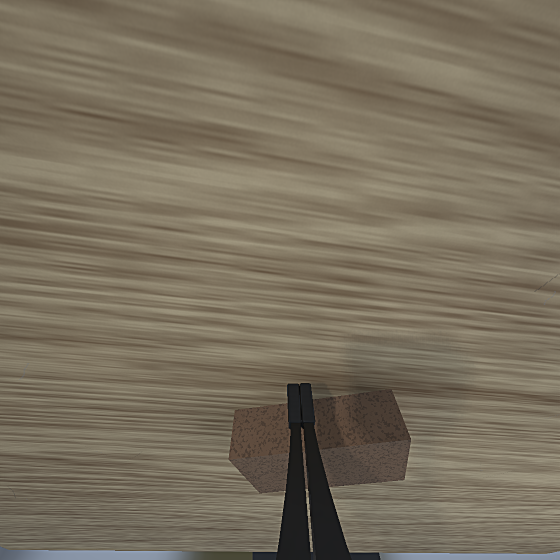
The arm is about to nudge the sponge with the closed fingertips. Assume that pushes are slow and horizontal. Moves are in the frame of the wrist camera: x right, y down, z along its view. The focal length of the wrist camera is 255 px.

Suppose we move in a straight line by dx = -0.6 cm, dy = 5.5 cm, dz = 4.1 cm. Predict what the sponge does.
It slides, and turns counterclockwise by about 20° (seen from above).

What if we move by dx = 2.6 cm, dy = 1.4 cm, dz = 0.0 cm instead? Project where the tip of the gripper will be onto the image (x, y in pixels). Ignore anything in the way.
(353, 415)

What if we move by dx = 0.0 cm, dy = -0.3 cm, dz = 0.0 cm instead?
(298, 381)

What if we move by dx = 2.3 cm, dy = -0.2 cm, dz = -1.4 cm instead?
(355, 396)
